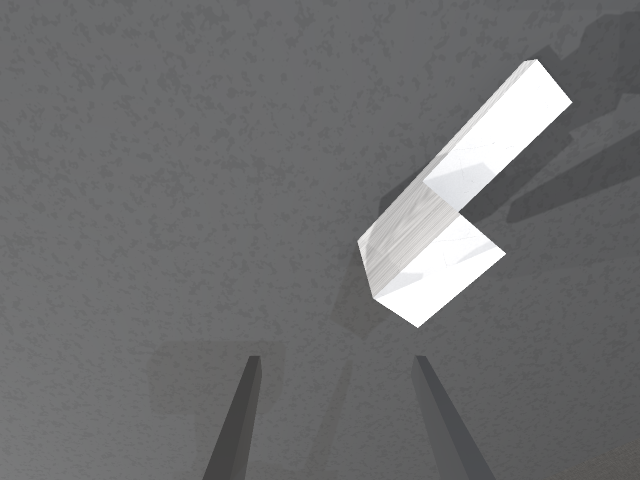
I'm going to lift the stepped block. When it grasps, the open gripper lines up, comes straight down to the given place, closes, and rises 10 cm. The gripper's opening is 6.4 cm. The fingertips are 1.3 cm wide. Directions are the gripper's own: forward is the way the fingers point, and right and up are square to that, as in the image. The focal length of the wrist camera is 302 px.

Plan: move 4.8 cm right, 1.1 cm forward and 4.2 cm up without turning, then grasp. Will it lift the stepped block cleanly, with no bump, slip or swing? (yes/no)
no

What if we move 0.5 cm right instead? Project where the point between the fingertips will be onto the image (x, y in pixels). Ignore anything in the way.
[348, 364]

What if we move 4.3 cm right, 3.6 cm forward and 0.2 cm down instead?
[412, 312]

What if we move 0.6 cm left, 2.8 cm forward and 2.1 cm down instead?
[320, 349]

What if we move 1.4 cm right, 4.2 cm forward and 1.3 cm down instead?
[356, 320]

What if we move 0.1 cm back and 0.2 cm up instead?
[337, 361]

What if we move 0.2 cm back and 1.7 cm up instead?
[339, 337]

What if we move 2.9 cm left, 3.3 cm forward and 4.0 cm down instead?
[281, 366]
